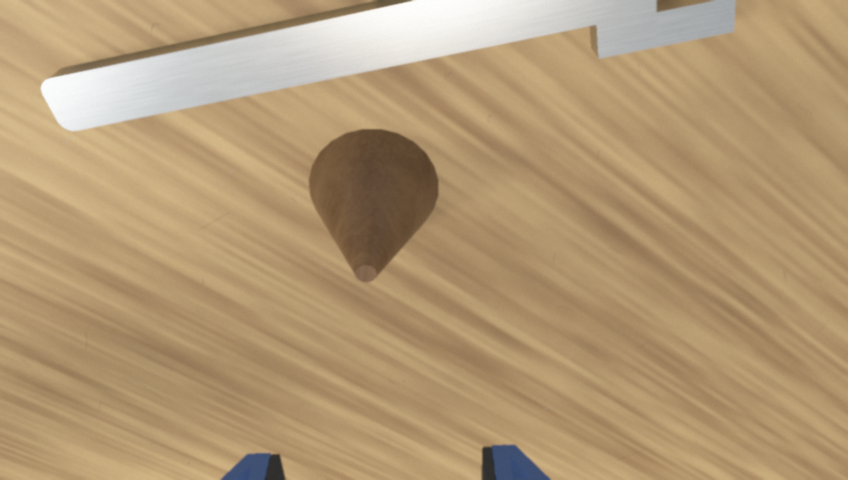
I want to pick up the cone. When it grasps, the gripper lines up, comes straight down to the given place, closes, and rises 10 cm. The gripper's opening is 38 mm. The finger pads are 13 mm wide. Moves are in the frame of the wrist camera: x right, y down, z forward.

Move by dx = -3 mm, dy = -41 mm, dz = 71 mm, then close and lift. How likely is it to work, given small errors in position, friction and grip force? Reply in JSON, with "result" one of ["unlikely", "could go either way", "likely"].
{"result": "likely"}

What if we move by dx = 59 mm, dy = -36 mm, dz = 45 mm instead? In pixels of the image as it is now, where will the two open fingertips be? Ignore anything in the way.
(547, 278) and (693, 273)

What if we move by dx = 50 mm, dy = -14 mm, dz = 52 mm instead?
(509, 355) and (650, 351)

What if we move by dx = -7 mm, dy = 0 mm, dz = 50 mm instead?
(299, 409) and (440, 404)
